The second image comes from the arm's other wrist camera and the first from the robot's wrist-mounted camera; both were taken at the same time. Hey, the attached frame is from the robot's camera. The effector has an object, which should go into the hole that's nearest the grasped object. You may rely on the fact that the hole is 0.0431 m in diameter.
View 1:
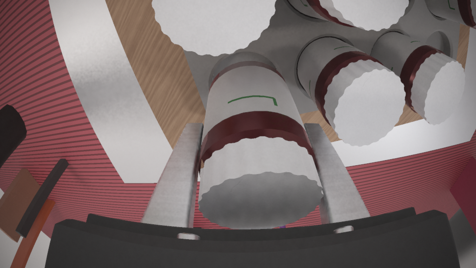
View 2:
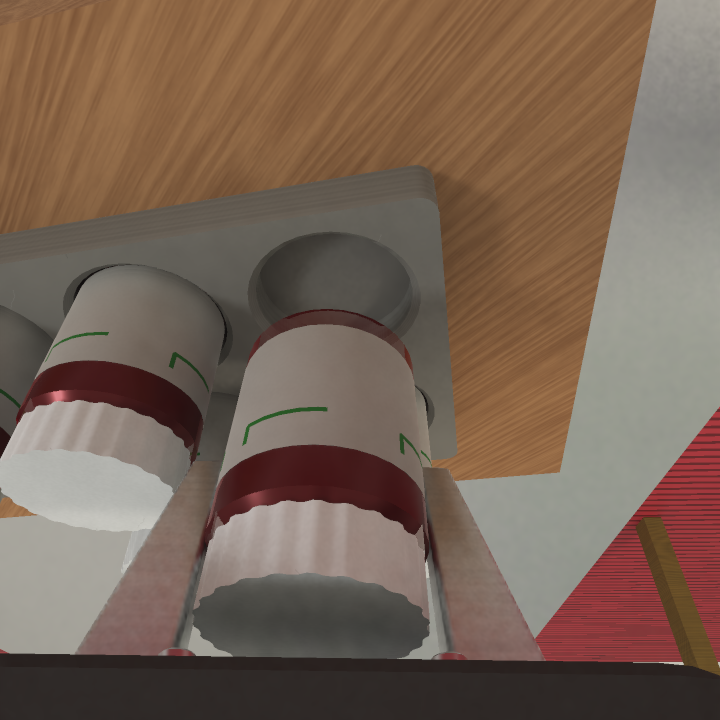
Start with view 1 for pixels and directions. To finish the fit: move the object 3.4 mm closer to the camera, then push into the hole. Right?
No. That move goes the wrong way. Tilt the object's back end 7 degrees closer to the camera, pivoting on its leading end. Shift the object 3.4 mm farther from the camera. Then guide it straight in.
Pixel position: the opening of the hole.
(246, 86)
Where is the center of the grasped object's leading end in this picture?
(248, 95)
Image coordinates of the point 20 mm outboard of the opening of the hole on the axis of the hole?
(248, 100)
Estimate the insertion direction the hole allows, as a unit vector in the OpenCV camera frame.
[-0.01, -0.59, 0.81]
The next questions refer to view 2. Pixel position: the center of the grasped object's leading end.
(330, 369)
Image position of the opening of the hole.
(334, 303)
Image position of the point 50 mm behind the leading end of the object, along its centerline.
(317, 554)
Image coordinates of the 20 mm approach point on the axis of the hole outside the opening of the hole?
(331, 358)
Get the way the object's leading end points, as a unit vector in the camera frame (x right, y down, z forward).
[0.02, -0.67, 0.75]
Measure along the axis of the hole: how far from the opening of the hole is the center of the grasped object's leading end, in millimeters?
20.9 mm
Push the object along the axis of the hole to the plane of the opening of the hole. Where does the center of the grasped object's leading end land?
(333, 312)
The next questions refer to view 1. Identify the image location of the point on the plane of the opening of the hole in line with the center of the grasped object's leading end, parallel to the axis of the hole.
(246, 80)
